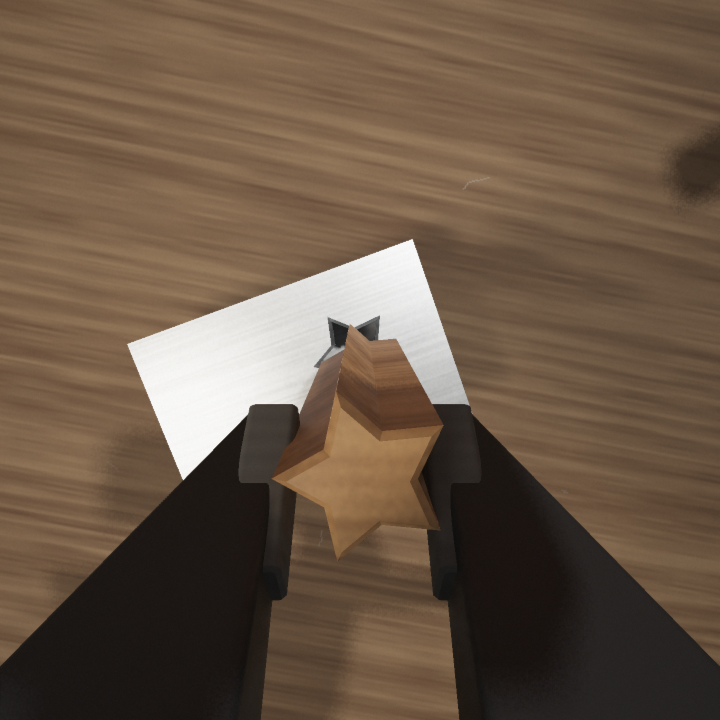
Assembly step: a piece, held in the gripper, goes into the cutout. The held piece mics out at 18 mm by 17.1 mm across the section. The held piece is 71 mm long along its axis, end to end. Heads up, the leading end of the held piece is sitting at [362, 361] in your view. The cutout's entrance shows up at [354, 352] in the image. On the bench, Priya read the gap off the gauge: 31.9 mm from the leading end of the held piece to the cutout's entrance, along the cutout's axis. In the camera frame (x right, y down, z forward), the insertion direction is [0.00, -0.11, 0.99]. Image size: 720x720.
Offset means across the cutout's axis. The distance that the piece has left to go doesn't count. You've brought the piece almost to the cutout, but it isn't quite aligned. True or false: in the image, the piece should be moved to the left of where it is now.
True
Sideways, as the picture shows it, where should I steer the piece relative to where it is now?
Further left
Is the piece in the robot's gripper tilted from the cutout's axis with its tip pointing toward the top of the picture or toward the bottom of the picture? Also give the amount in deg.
up, 3 deg
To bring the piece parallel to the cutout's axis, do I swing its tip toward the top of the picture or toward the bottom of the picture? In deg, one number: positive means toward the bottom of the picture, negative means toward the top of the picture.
3
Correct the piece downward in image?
Yes
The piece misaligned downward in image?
No
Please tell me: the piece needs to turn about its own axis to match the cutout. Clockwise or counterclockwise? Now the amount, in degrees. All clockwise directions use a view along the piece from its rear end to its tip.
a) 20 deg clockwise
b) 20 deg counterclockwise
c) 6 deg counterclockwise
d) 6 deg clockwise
b
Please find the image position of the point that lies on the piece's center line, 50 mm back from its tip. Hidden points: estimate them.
[364, 421]
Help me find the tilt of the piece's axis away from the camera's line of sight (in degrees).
10 deg
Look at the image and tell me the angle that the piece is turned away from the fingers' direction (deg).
35 deg
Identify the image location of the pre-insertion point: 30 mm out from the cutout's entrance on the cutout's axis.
[353, 364]
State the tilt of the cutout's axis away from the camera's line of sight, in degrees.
5 deg
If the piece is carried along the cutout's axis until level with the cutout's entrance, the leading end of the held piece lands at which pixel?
[361, 349]
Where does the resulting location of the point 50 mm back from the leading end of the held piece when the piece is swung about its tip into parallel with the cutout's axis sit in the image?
[364, 402]
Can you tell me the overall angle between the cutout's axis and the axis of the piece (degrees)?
3 deg
